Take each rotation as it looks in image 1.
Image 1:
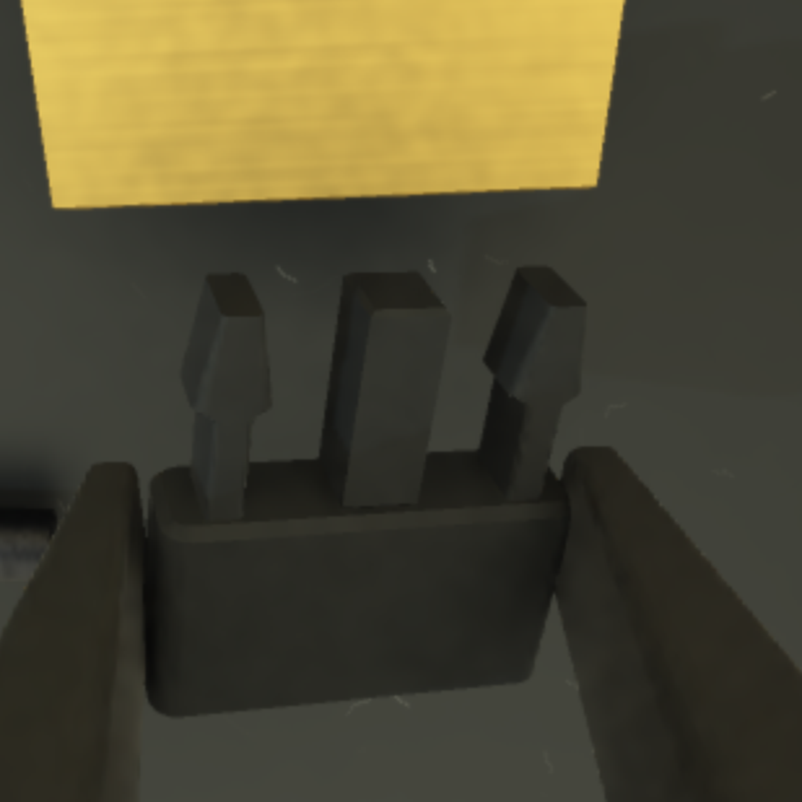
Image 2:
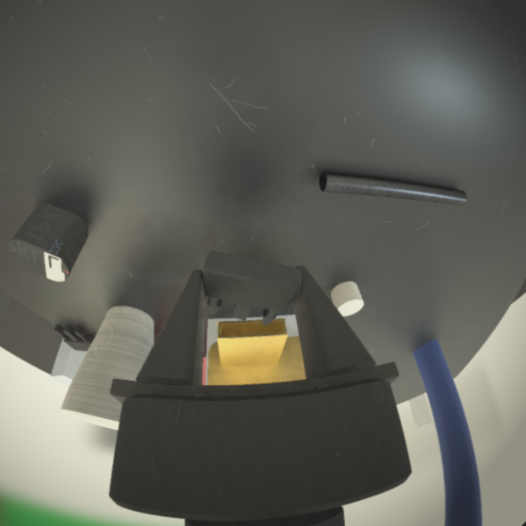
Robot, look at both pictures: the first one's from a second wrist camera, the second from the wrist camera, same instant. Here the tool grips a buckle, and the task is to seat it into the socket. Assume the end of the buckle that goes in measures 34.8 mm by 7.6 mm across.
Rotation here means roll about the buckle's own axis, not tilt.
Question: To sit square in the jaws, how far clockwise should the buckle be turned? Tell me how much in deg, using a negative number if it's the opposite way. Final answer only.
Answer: 12.3
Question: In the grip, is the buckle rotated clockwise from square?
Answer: No
